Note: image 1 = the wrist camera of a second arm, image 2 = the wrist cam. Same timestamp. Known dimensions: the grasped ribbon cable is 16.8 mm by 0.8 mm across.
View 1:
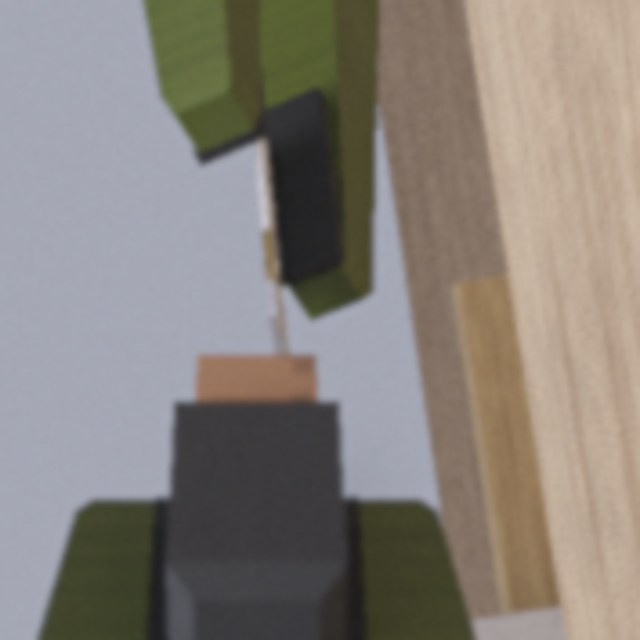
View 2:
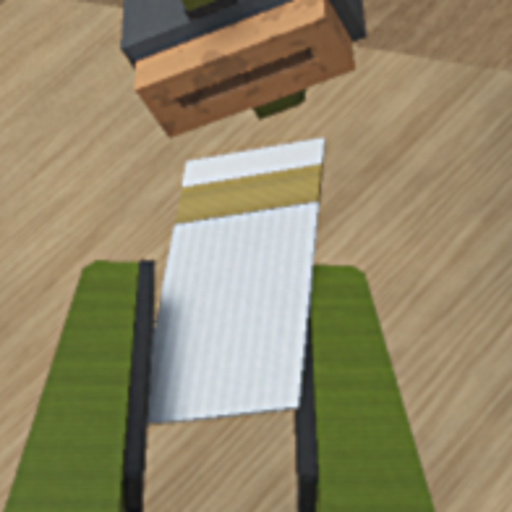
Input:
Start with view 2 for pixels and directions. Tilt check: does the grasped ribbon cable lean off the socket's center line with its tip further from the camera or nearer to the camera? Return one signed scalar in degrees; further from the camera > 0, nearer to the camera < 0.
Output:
1

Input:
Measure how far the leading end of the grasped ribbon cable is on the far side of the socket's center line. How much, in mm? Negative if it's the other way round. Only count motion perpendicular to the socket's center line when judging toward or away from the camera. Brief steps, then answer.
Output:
View 2: tip at [255, 152], socket at [244, 80]
View 1: tip at [284, 383], socket at [256, 471]
Let g be the gap along the axis, d the offset away from view 2's camera, and s the offset to the right in view 2
s ≈ 1.0 mm
In view 2 it looks 8.4 mm out along the axis: 0.67 g + 0.75 d = 8.4
In view 1 it looks 2.3 mm across the axis (right is positive): 0.91 d + 0.41 s = 2.3
Solving: g = 10.2 mm, d = 2.1 mm
Final answer: 2.1

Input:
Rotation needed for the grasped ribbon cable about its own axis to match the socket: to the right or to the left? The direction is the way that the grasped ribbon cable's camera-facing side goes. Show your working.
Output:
Across its tip, its midline runs from [188, 164] to [324, 140]
Matched to the socket, that would run from [191, 170] to [321, 134]
So it's rolled about 7° to the right
Final answer: Left

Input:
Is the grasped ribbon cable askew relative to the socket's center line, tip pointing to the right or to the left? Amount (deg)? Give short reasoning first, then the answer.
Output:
Tip at [255, 152]
30 mm back along its center line: [224, 361]
If it were straight, that would be at [263, 364]
The difference has a component of 39.3 px to the left
At about 10.0 px/mm, that's 39.3 / 10.0 = 3.9 mm
Its tail end leans asin(3.9 / 30) = 7° that way, so its tip points to the right
Final answer: Right, 7°

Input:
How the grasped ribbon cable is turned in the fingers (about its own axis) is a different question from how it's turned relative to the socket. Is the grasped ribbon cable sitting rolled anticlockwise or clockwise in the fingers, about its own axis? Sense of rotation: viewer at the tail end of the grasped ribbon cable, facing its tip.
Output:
Anticlockwise
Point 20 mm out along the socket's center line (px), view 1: [256, 306]
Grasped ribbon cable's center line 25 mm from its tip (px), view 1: [264, 176]
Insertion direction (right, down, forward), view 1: [0.00, 0.58, -0.82]
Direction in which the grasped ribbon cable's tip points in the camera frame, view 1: [0.07, 0.67, -0.74]
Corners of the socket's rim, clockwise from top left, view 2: [175, 99], [309, 49], [315, 59], [182, 109]
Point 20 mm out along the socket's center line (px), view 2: [248, 202]
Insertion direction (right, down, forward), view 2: [0.00, -0.62, 0.78]
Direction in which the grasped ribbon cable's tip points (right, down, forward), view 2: [0.14, -0.61, 0.78]
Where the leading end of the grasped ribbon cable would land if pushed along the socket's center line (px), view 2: [253, 92]
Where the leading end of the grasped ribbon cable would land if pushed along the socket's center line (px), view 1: [286, 471]
